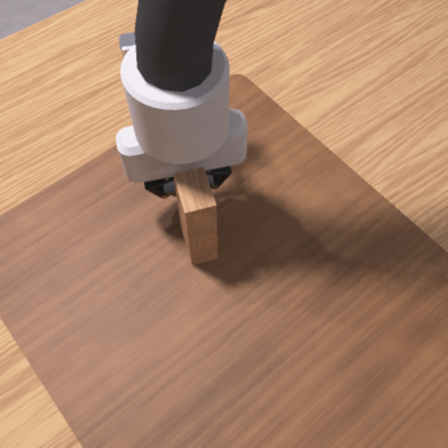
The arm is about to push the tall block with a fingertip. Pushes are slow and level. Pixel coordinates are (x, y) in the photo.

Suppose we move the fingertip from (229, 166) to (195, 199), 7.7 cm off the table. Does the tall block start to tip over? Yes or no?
Yes
